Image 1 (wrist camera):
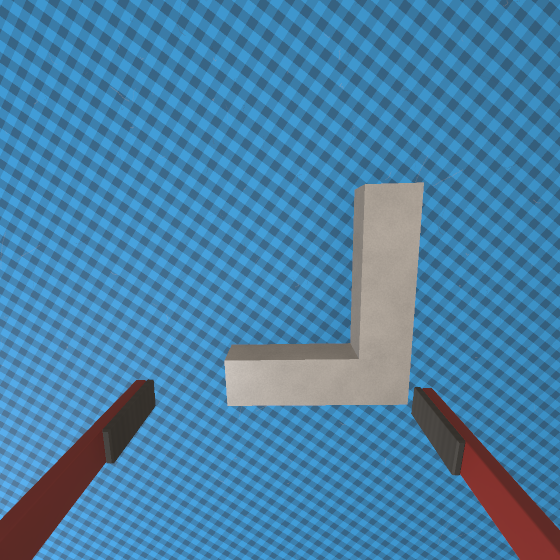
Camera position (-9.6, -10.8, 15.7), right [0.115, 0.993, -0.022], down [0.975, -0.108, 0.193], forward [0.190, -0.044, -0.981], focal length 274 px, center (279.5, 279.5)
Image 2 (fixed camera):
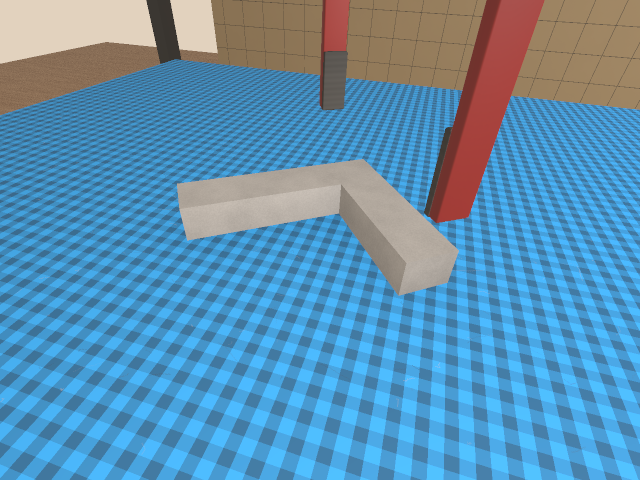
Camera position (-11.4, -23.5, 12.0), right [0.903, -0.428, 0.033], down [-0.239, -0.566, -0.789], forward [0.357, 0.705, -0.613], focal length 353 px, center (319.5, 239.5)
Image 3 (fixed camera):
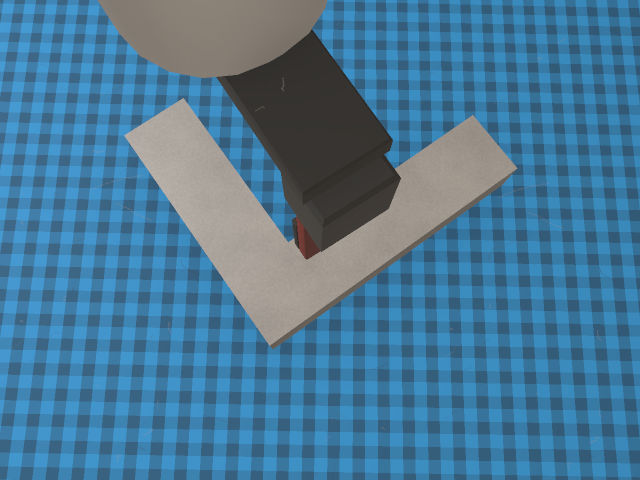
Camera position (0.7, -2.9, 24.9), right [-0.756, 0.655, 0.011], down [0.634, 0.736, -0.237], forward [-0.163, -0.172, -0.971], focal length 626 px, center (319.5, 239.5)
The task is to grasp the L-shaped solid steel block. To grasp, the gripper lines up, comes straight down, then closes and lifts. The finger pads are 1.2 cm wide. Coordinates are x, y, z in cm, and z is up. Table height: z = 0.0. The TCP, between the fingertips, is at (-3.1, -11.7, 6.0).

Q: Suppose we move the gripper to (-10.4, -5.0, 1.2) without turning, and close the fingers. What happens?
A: It swings in the fingers, since they grip too far from its center of mass.

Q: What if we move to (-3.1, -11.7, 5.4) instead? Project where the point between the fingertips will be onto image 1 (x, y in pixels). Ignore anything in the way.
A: (282, 387)
